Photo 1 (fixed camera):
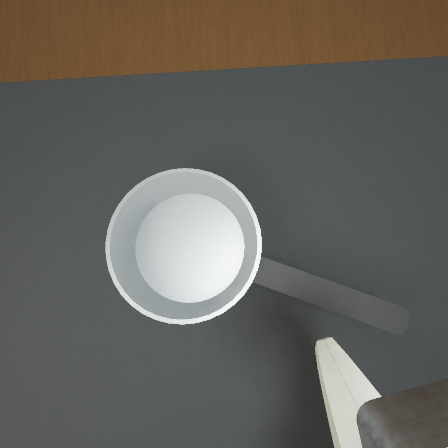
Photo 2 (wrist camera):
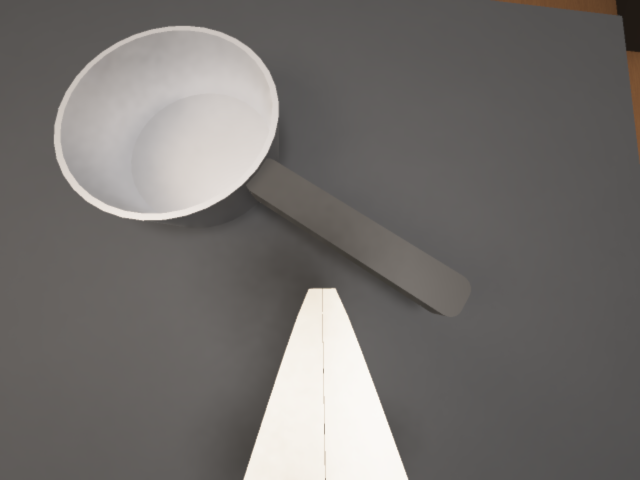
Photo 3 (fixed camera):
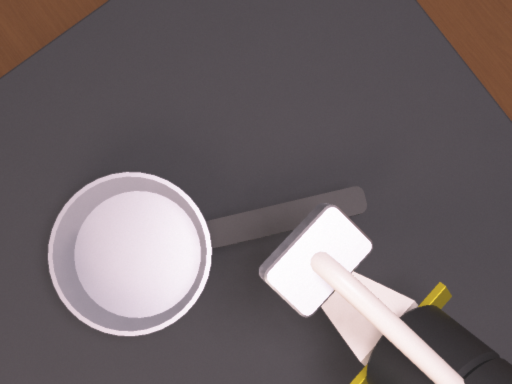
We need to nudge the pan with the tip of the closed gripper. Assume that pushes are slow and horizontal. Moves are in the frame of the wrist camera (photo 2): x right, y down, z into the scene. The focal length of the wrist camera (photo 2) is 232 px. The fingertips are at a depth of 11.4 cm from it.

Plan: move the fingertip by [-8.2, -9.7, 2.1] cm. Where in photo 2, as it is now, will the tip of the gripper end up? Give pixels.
[180, 120]

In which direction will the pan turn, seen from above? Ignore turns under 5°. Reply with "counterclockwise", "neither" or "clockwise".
neither

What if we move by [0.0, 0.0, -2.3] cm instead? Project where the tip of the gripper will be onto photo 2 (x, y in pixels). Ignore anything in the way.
[322, 309]

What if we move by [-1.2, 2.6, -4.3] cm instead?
[284, 411]

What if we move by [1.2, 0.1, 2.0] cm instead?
[341, 288]

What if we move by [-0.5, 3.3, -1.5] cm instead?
[311, 381]

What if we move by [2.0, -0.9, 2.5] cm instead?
[355, 269]

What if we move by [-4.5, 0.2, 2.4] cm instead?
[245, 288]

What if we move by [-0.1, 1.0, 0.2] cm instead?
[320, 314]
